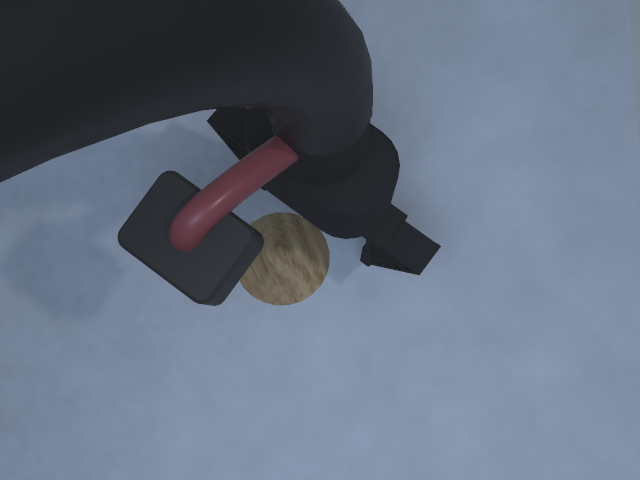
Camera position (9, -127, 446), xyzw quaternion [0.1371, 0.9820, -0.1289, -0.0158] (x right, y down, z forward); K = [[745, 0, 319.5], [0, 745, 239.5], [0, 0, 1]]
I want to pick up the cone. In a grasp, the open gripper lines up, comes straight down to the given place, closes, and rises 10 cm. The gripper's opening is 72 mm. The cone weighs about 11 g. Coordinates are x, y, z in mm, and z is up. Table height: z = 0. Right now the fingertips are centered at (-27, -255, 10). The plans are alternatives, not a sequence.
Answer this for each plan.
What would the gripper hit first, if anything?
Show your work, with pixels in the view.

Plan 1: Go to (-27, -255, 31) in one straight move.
Path of the gripper's tip: (321, 213) to (321, 203)
Height above the table: 10 mm to 31 mm
Nothing is in the way.
Answer: Nothing

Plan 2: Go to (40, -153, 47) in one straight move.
Path of the gripper's tip: (321, 213) to (252, 406)
Height above the table: 10 mm to 47 mm
Nothing is in the way.
Answer: Nothing

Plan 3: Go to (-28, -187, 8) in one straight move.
Path of the gripper's tip: (321, 213) to (355, 320)
Height above the table: 10 mm to 8 mm
After 27 mm, a finger hits the cone at (277, 230).
Answer: The cone
